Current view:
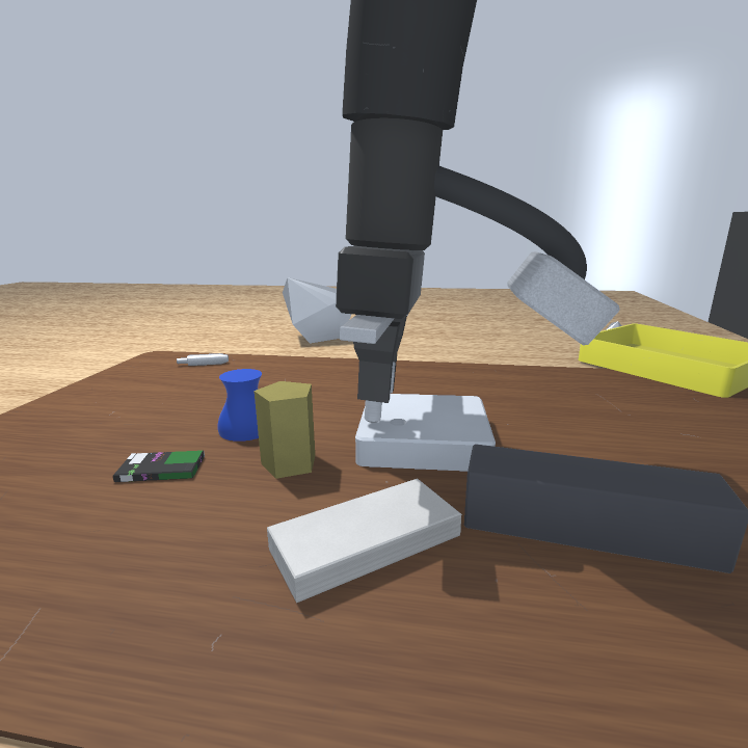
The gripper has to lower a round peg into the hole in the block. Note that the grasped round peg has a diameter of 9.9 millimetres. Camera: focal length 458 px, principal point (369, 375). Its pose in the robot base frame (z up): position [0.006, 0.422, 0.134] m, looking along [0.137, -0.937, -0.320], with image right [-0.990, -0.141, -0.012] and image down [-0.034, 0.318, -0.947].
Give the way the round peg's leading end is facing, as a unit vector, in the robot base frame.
[0.08, 0.03, -1.00]
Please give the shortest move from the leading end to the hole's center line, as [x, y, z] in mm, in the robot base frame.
[-14.9, -5.8, 0.0]
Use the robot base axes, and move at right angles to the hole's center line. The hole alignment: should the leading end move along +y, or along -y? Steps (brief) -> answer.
Move right ≈ 15.5 mm, along [-0.99, -0.11, 0.00]
Move to the far side ≈ 4.2 mm, along [0.11, -0.99, 0.00]
y: 15.5 × -0.11 + 4.2 × -0.99 = -5.9 mm
Answer: -y
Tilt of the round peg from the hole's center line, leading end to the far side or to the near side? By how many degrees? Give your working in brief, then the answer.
Leading end at (372, 420)
10 mm back along its center line: (373, 404)
If it were straight, that would be at (372, 404)
The difference has a component of 0.1 px to the far side
At about 0.65 px/mm, that's 0.1 / 0.65 = 0.2 mm
Its back end leans asin(0.2 / 10) = 1° that way, so its leading end points to the near side
Answer: 1° to the near side
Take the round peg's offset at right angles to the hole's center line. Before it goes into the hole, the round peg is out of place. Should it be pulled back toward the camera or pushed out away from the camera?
Pushed out
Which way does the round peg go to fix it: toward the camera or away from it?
Away from the camera, 4.2 mm.
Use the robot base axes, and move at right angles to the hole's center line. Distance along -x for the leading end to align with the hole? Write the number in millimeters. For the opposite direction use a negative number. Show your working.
Move right ≈ 15.5 mm, along [-0.99, -0.11, 0.00]
Move to the far side ≈ 4.2 mm, along [0.11, -0.99, 0.00]
x: 15.5 × -0.99 + 4.2 × 0.11 = -14.9 mm
Answer: +14.9
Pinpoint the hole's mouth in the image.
(398, 421)
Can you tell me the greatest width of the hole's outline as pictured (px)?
17
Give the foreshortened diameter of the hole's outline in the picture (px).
7
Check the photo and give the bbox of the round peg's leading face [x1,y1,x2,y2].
[366, 418, 378, 422]
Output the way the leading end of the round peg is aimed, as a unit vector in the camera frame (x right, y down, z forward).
[-0.07, 0.95, 0.30]
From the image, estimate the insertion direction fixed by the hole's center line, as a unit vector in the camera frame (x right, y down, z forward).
[0.01, 0.95, 0.32]
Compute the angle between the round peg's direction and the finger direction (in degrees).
0
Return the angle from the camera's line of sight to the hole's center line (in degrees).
66
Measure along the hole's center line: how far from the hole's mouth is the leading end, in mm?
2.8 mm
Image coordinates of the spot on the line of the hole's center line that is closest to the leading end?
(398, 417)
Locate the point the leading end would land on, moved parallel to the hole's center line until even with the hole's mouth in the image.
(372, 424)
